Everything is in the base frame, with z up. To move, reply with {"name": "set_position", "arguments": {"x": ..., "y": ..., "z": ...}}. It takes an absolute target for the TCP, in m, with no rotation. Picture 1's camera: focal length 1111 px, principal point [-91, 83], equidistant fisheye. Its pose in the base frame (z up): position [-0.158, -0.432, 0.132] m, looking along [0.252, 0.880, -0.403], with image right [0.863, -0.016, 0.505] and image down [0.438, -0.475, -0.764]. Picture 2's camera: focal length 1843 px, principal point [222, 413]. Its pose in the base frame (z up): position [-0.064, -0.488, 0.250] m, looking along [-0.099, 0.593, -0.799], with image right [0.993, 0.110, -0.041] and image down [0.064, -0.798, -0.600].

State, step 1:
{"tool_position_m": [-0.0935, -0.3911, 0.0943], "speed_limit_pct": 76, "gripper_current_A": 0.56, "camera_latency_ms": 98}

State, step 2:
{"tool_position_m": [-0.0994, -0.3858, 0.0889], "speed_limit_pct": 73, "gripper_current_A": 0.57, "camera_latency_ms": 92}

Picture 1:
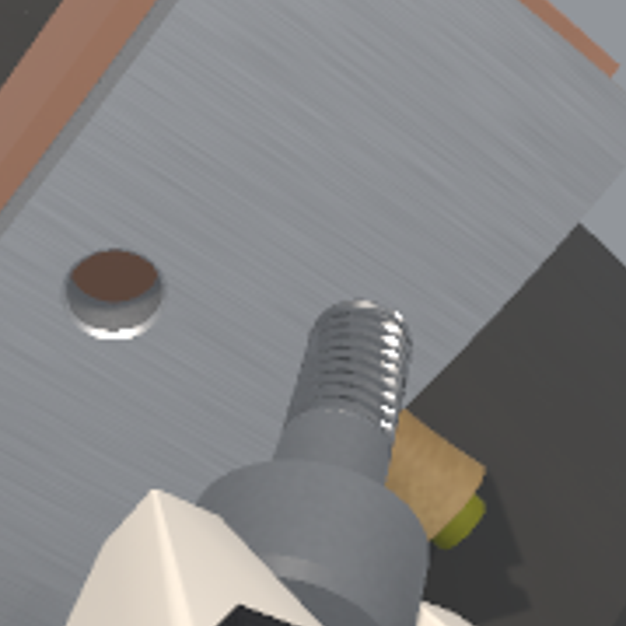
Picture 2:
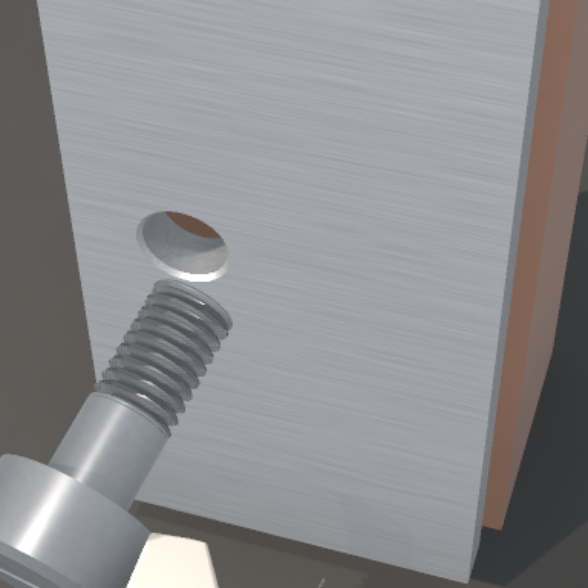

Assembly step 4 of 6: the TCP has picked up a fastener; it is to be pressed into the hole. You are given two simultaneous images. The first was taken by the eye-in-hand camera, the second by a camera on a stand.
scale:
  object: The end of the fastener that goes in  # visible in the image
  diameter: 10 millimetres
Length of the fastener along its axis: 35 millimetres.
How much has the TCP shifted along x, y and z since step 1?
[-0.0059, 0.0053, -0.0054]
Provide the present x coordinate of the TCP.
-0.0994 m
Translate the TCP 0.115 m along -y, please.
{"name": "set_position", "arguments": {"x": -0.0994, "y": -0.5008, "z": 0.0889}}
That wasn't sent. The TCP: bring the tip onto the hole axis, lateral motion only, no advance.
{"name": "set_position", "arguments": {"x": -0.1112, "y": -0.3833, "z": 0.0655}}
